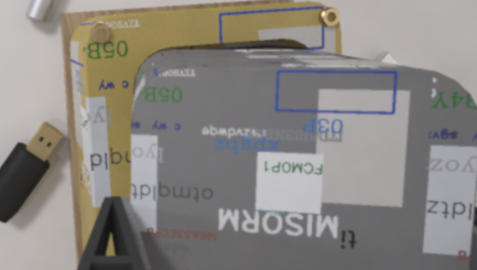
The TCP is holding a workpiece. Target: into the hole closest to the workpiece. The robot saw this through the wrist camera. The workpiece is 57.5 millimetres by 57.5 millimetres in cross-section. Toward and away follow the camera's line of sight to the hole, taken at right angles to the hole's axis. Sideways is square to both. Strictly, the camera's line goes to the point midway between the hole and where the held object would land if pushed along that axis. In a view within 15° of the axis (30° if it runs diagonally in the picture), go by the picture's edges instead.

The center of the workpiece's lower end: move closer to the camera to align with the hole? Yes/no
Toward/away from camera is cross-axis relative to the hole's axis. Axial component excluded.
no
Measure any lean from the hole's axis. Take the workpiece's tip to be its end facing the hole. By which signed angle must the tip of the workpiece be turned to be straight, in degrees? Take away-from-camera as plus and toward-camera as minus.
-15°
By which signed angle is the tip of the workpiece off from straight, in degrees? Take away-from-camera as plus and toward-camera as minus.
+15°
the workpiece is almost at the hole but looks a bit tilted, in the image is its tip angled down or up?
its tip is angled up.
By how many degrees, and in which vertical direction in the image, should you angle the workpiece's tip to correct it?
8° down
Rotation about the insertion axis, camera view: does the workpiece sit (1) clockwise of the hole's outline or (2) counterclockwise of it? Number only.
1
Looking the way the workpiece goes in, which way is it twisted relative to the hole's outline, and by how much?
Clockwise, 3°
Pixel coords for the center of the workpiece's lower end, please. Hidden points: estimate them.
(235, 148)
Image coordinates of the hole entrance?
(230, 139)
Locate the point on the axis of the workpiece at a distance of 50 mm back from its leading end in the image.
(288, 221)
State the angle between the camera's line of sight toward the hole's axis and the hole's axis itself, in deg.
30 deg
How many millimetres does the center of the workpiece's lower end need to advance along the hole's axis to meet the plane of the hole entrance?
13.9 mm
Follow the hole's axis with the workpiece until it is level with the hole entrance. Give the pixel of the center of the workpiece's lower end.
(213, 137)
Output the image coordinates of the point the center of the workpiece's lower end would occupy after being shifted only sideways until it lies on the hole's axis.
(253, 150)
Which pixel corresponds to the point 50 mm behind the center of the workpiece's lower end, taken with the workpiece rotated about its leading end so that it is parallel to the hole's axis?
(370, 218)
